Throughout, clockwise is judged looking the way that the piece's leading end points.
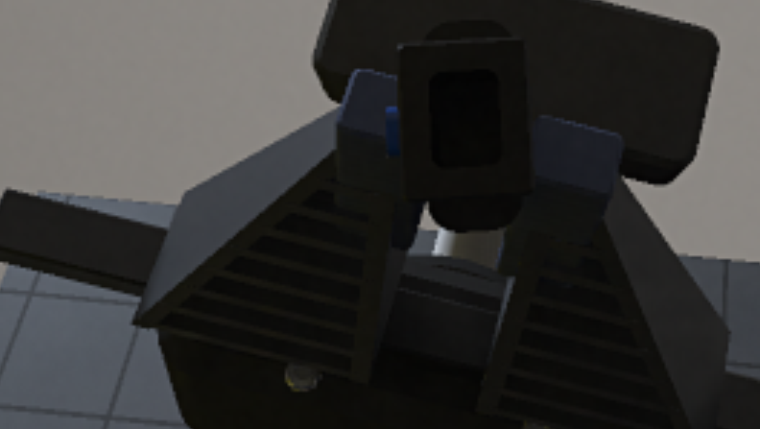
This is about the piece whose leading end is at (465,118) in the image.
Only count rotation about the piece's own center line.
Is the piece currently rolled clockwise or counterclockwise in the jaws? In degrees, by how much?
clockwise, 18°

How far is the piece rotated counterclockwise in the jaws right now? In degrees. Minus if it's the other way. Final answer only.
-18
